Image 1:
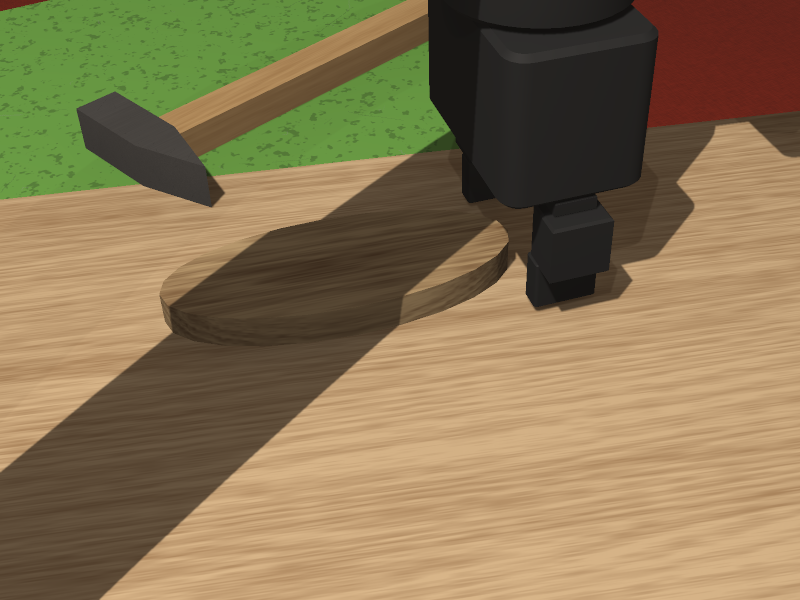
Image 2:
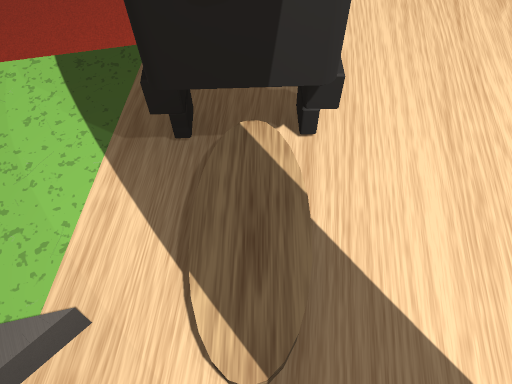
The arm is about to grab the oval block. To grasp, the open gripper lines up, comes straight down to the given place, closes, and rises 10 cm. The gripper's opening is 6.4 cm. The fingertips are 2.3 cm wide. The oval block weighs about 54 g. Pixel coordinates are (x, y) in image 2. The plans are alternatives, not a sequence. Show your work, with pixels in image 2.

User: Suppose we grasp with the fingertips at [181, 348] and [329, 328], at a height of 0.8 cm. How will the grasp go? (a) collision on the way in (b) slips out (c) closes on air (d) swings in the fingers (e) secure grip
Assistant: Way in: clear.
The fingers overlap it by 0.6 cm from their tips.
Width at the pads: 4.8 cm
Once gripped, the pads press on it about 20° from head-on.
Weight: about 54 g
Center of mass: [251, 233], 5.0 cm horizontally from the middle of where it's gripped
The pads can hold that.
Answer: e

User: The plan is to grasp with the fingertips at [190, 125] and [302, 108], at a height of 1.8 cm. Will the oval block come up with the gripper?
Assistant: Way in: clear.
Between the pads: nothing. They close 0.4 cm short of it.
Answer: No.

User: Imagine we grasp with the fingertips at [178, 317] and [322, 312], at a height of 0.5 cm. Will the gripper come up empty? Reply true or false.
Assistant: Way in: clear.
The fingers overlap it by 0.9 cm from their tips.
Width at the pads: 5.2 cm
Once gripped, the pads press on it about 10° from head-on.
Weight: about 54 g
Center of mass: [251, 233], 4.0 cm horizontally from the middle of where it's gripped
The pads can hold that.
Answer: false
